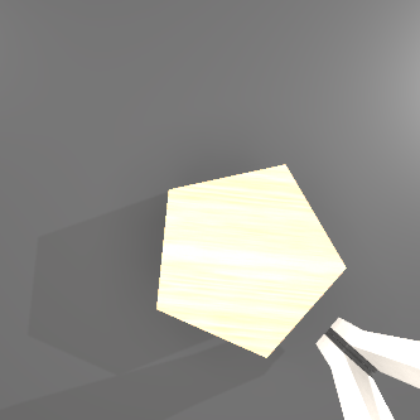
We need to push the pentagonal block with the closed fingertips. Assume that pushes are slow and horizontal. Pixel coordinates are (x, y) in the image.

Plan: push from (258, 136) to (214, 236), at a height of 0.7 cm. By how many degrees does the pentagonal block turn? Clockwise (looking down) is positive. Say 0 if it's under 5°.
-21
